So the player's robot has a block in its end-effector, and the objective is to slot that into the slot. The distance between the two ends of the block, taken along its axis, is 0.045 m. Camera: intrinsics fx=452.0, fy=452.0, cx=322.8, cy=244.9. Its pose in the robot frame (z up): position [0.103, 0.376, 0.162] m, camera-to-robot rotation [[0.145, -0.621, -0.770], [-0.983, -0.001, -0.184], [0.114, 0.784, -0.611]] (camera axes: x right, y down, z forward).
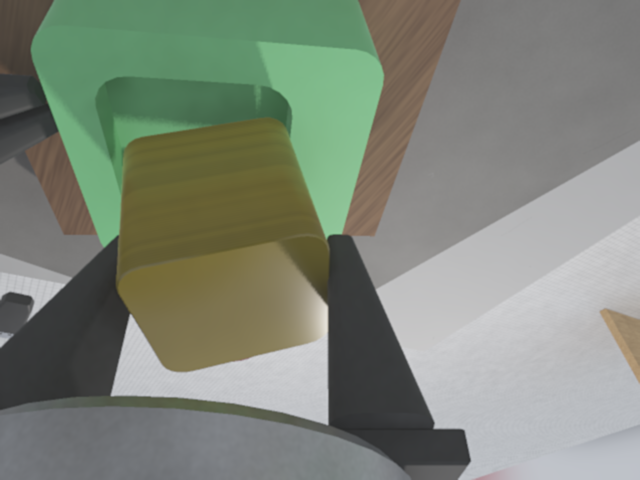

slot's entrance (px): (201, 158)
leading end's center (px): (219, 189)
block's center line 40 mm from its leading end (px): (236, 294)
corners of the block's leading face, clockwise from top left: (116, 139), (286, 113), (295, 227), (164, 253)
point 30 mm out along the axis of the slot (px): (195, 236)
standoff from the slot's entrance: 6.7 mm
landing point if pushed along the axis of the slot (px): (219, 174)
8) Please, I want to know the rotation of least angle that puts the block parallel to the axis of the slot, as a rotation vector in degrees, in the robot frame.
[-7, -5, 0]
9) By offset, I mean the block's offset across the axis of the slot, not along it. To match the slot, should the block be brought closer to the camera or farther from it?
Closer
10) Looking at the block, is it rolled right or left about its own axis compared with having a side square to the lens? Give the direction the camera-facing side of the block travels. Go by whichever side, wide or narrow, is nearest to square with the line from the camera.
left
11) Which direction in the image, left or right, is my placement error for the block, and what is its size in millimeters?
Right, 5.6 mm
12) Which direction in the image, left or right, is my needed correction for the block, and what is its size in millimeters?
Left, 5.6 mm
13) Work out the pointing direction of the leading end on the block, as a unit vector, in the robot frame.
[-0.09, 0.13, -0.99]
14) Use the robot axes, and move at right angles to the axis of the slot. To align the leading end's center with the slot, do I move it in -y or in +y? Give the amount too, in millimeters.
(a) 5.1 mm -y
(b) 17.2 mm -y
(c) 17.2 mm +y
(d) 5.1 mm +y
d
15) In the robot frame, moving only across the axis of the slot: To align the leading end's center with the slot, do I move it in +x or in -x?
+x
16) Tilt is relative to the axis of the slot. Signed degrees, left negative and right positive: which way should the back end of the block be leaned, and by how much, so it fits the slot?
-7°
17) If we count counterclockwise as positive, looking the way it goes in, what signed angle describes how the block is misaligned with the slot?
9°
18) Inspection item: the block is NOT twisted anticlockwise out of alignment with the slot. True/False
False
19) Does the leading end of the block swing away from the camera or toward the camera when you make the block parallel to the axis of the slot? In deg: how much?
toward, 6°
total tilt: 9°
